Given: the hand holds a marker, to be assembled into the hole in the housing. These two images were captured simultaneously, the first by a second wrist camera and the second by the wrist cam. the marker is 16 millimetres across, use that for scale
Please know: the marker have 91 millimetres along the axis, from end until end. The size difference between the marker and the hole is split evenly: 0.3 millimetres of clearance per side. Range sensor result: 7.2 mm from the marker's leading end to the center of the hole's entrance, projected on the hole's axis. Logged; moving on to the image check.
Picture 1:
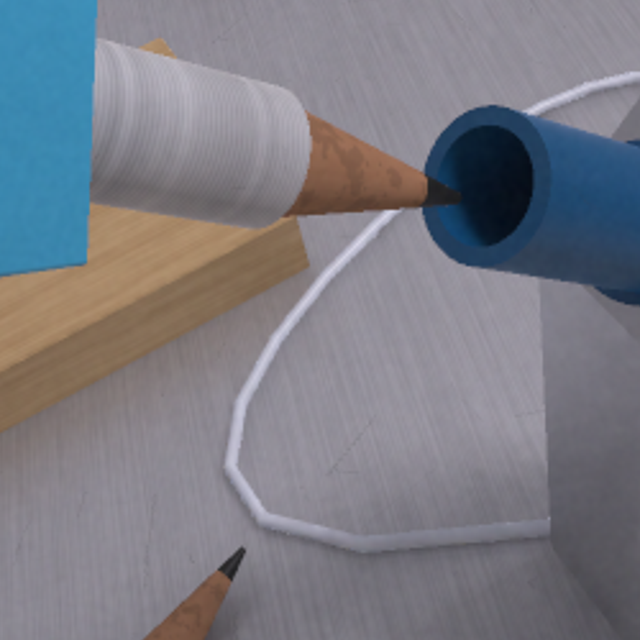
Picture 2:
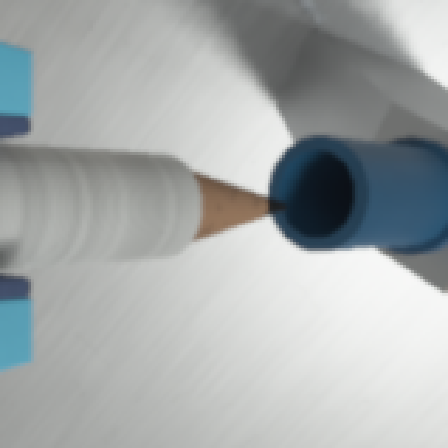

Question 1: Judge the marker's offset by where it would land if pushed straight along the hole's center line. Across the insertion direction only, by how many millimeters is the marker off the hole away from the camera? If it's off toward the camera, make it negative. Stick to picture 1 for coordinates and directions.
-2.4 mm
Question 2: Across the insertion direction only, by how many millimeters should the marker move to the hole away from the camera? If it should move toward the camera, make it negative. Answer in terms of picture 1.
+2.4 mm
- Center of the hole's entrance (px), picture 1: (482, 185)
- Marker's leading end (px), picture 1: (456, 198)
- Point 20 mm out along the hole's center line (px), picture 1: (378, 161)
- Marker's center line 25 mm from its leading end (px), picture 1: (314, 168)
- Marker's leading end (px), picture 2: (283, 206)
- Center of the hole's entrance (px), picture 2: (315, 194)
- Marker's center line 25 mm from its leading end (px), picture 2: (194, 206)
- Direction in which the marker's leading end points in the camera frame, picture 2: [0.66, 0.00, 0.75]
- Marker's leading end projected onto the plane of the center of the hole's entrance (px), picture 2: (304, 206)
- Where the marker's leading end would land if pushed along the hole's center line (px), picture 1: (492, 206)
